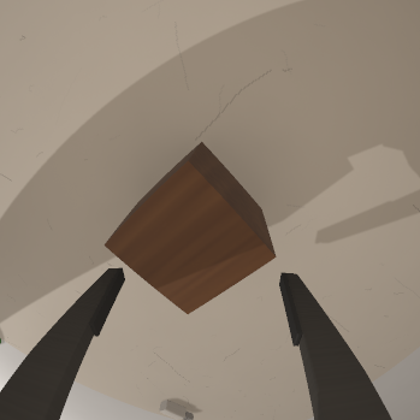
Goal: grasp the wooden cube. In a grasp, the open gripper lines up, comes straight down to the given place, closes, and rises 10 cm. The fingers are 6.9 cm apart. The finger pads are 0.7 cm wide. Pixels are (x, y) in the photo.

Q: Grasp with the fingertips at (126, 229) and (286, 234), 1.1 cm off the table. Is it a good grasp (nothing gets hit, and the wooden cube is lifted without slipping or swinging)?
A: No
